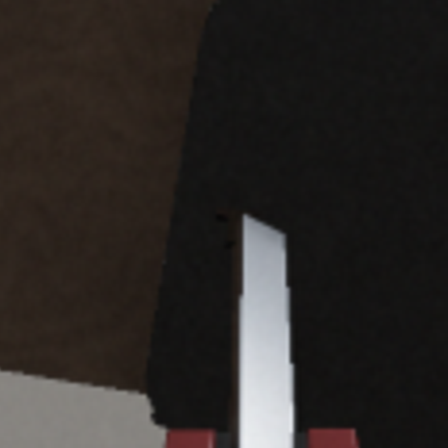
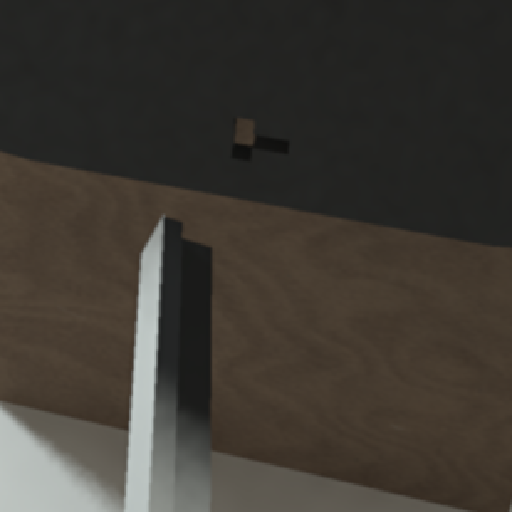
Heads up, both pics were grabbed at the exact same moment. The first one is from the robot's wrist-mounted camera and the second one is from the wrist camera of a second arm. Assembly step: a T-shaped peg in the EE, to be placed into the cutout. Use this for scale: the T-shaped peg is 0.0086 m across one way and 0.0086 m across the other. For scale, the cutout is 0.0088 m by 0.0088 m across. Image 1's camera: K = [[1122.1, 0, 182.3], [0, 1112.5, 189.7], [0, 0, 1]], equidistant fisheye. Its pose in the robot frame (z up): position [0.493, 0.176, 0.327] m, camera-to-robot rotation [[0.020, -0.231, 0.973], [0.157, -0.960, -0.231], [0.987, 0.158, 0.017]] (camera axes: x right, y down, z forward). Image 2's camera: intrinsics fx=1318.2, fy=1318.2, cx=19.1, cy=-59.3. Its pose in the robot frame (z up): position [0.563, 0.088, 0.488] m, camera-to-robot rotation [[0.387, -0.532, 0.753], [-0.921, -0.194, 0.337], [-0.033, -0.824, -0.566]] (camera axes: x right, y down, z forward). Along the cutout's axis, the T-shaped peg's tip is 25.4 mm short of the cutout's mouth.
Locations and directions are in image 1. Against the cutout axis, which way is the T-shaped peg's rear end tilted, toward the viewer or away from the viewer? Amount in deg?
away, 9 degrees
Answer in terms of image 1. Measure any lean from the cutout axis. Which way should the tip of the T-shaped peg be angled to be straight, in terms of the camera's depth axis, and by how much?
Away from the camera, 9°
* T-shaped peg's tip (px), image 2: (180, 244)
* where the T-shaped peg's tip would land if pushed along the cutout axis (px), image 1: (249, 195)
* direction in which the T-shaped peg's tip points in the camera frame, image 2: [0.13, -0.55, 0.82]
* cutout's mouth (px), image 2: (260, 142)
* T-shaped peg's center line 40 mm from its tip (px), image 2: (171, 496)
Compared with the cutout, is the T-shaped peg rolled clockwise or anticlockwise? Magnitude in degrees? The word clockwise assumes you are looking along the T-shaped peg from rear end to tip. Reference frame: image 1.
clockwise, 20 degrees
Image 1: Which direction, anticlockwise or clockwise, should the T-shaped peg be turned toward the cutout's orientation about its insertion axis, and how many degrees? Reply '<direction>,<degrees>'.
anticlockwise,20
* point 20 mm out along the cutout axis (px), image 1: (235, 267)
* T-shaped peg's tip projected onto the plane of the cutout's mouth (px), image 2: (211, 127)
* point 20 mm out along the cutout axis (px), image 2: (241, 235)
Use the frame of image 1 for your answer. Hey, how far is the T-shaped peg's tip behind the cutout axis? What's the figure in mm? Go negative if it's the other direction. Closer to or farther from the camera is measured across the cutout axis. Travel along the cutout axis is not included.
-7.4
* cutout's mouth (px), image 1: (235, 229)
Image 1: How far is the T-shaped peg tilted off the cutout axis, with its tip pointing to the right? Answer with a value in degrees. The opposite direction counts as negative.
+1
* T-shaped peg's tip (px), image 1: (251, 241)
